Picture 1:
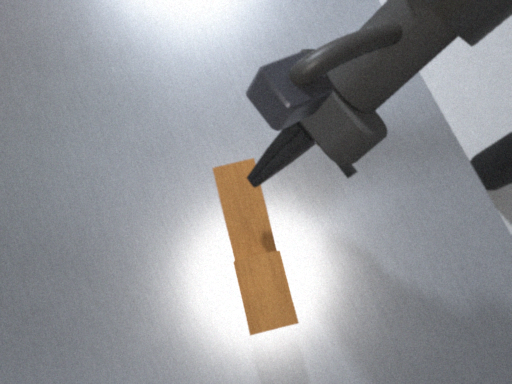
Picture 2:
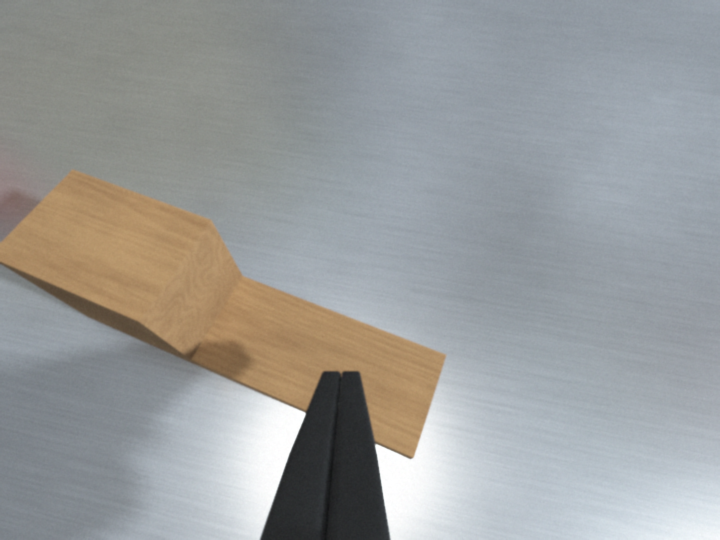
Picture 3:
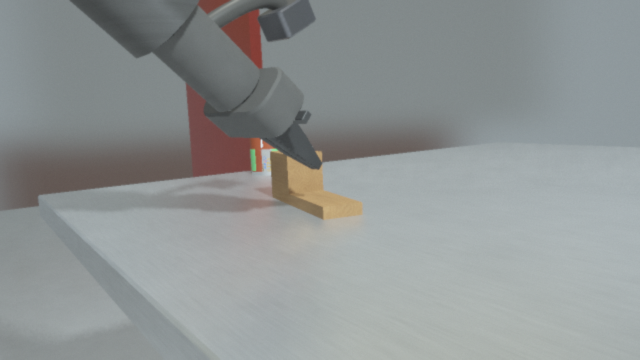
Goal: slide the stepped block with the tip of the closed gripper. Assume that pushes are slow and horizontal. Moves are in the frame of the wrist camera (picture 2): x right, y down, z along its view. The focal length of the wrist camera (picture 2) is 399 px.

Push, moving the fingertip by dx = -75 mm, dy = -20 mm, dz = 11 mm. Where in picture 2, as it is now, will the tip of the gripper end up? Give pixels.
(105, 306)

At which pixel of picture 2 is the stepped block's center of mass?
(188, 297)

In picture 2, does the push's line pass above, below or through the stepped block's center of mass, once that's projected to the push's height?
Below it

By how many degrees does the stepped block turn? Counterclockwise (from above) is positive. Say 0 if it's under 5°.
-16
